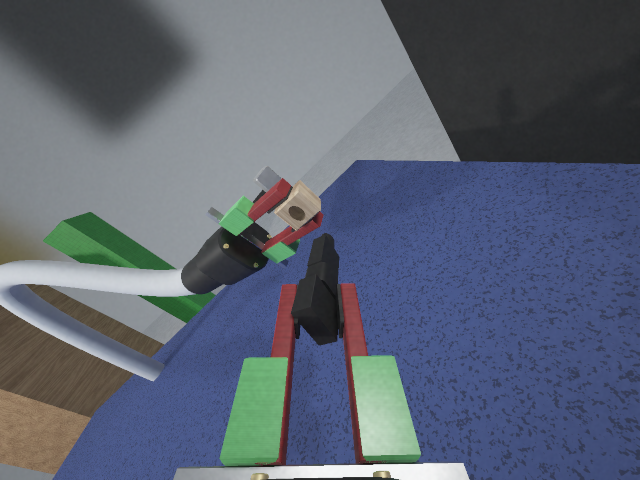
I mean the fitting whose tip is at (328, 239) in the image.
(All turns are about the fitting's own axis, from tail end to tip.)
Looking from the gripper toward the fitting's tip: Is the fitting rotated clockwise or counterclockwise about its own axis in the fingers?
Counterclockwise
